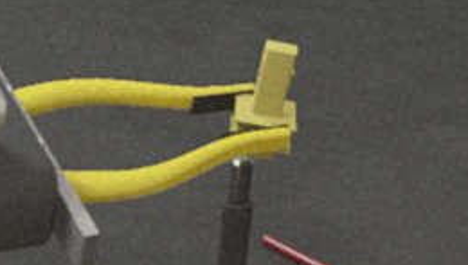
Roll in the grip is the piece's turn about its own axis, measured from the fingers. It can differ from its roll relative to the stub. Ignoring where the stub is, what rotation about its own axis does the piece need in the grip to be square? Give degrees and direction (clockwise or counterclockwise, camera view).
28° counterclockwise

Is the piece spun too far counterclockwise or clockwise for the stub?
Clockwise

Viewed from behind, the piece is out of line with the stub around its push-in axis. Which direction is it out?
Clockwise

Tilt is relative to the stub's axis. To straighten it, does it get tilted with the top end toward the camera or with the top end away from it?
Top away

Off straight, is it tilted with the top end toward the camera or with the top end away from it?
Top toward

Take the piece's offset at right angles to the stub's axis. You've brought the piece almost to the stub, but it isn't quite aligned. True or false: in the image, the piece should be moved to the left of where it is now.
True

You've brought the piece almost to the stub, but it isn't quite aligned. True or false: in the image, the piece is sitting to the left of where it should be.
False

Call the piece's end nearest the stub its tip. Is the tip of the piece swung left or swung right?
It's swung left.

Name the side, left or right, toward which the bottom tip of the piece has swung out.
left
